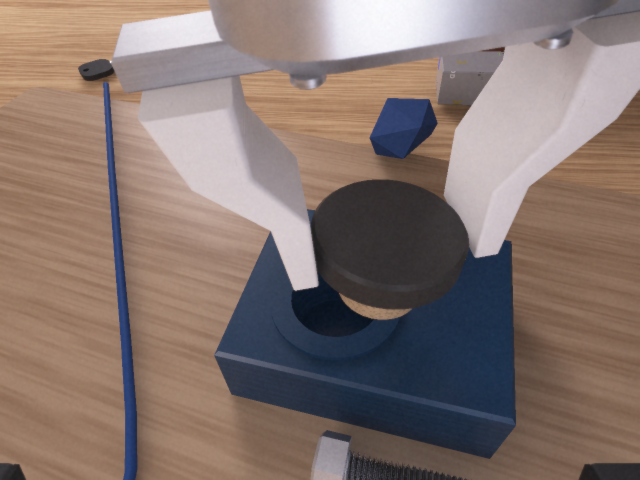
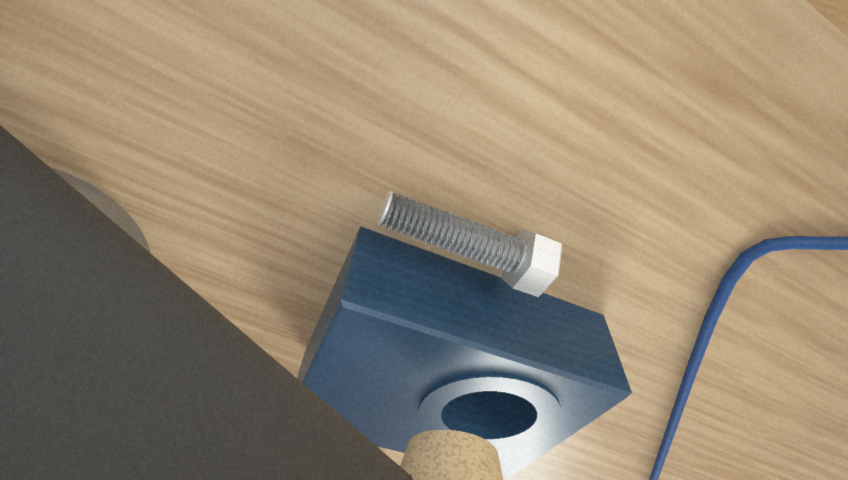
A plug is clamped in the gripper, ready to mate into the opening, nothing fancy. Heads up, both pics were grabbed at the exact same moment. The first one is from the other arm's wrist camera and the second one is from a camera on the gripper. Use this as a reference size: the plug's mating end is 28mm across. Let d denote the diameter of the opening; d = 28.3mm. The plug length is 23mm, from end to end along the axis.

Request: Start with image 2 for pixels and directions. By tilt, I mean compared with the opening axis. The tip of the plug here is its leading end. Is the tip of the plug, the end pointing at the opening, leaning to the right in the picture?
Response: Yes
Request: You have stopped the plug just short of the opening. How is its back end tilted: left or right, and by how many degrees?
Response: Left, 4.3°
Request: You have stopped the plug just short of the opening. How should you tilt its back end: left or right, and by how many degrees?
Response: Right, 4.3°
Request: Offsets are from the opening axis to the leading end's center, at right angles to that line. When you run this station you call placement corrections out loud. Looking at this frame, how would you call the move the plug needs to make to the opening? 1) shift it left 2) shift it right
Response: 2
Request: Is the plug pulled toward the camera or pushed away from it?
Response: pulled
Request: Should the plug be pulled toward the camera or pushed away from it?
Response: pushed
